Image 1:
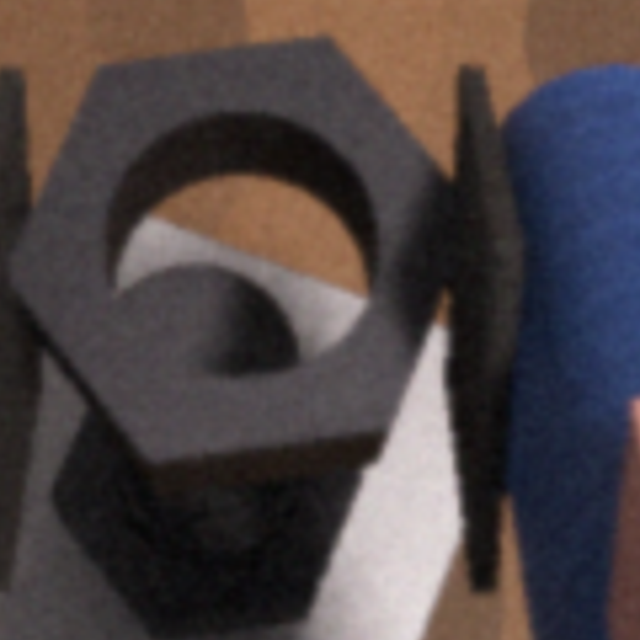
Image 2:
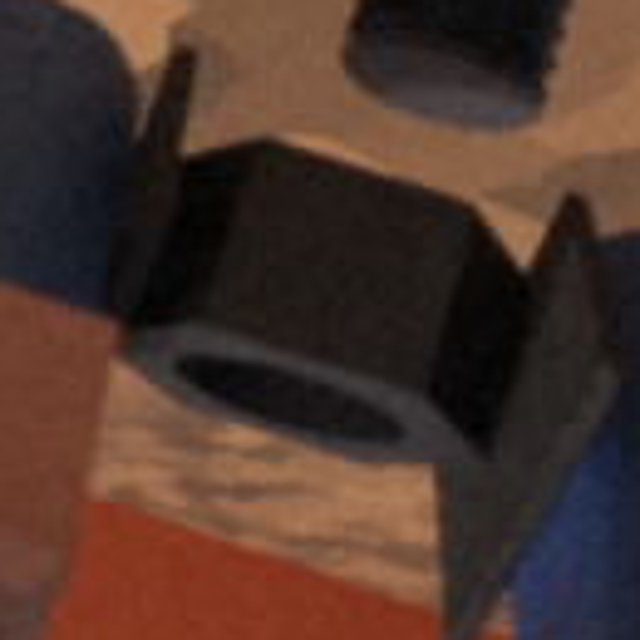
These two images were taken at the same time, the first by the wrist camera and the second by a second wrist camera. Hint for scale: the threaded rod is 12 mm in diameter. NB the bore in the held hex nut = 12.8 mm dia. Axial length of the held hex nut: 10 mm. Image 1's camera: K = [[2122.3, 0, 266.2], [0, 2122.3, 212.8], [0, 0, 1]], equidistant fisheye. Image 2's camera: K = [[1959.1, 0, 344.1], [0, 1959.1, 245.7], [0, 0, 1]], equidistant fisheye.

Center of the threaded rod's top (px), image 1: (195,362)
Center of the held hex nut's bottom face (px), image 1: (241,296)
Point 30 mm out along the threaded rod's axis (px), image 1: (171,173)
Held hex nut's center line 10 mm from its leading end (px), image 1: (241,243)
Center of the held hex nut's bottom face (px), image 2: (344,223)
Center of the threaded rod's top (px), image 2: (438,89)
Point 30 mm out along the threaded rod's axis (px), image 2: (280,622)
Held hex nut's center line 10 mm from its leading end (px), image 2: (290,397)
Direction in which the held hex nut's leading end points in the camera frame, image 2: [0.28, -0.91, 0.30]
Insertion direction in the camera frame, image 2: [0.28, -0.92, 0.26]
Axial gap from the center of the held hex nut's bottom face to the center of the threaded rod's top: 8.6 mm
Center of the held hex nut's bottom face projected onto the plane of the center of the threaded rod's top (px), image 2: (388,78)
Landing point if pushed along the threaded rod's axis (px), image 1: (243,341)

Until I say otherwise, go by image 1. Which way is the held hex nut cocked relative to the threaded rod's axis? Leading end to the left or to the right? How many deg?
0°

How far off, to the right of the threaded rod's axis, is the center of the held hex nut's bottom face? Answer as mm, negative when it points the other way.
2.7

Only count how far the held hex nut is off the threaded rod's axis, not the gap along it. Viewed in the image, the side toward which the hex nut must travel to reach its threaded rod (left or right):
Left

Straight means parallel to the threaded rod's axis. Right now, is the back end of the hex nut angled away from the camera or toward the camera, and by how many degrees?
Toward the camera, 2 degrees

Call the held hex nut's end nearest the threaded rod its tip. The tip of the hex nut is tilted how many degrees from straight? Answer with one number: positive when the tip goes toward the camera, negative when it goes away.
-2°

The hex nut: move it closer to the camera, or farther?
Closer

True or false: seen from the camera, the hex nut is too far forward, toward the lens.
False

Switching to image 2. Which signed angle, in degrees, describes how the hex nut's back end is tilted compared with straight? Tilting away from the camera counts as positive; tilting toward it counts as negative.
-2°

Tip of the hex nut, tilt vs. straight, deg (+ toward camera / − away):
-2°
